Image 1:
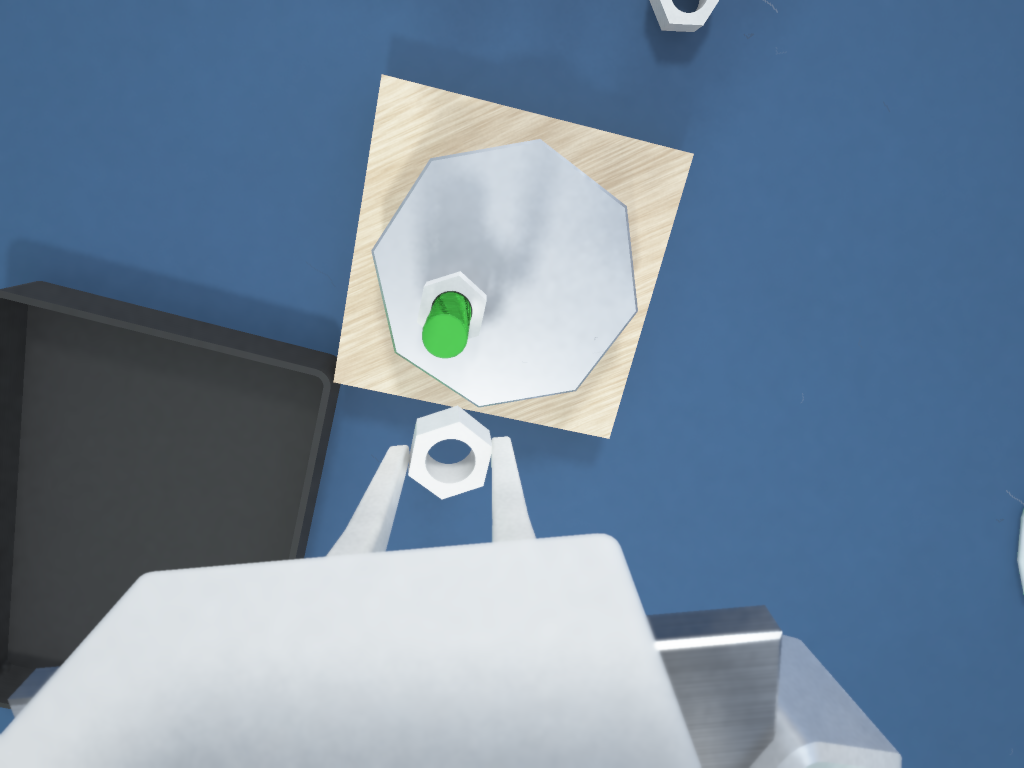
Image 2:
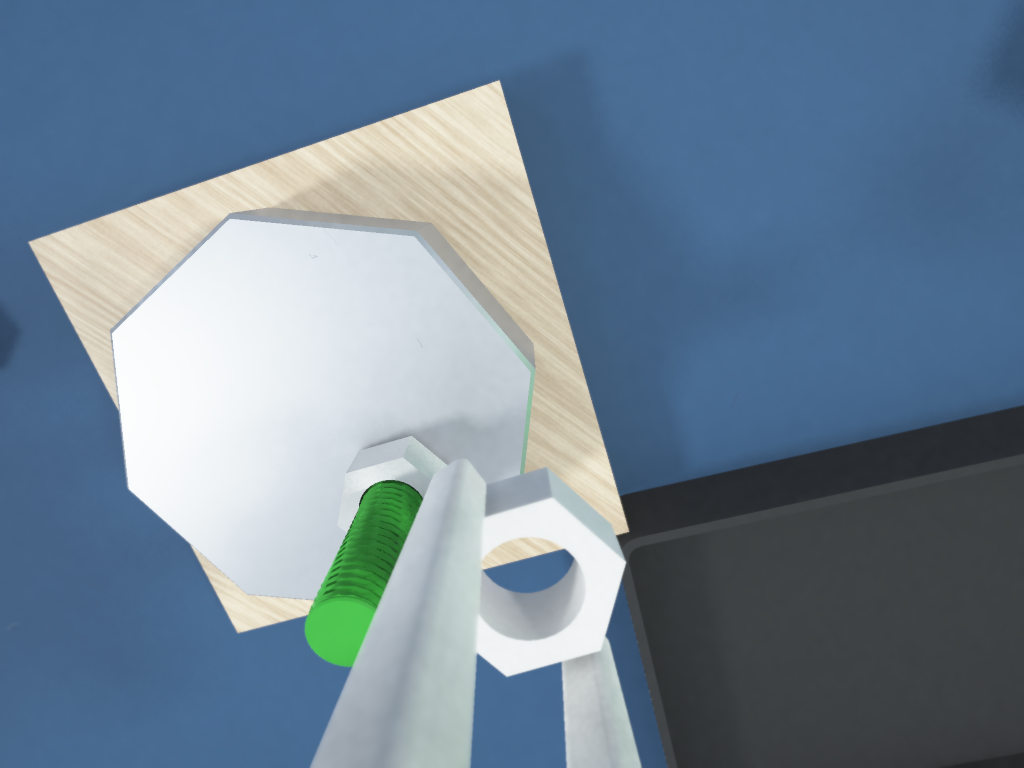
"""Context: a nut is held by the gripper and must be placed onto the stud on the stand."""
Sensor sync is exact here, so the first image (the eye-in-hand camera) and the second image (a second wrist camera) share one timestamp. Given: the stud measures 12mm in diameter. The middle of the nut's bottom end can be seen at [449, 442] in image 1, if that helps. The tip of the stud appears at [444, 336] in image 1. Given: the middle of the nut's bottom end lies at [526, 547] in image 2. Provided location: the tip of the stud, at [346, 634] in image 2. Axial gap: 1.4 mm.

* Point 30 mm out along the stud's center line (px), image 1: [435, 370]
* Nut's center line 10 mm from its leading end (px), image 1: [450, 461]
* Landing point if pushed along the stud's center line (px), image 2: [526, 541]
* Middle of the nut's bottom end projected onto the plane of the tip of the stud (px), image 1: [449, 440]
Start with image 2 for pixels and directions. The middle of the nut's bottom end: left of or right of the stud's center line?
Right
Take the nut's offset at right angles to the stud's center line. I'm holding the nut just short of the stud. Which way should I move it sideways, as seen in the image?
Left.
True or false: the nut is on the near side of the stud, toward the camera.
True
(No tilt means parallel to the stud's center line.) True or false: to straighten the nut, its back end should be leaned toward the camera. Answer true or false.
false
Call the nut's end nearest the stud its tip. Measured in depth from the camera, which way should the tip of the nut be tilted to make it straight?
Toward the camera
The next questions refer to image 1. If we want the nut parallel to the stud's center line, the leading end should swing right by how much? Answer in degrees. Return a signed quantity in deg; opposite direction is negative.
6
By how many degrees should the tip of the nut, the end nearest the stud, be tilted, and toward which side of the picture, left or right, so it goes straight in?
6° to the right
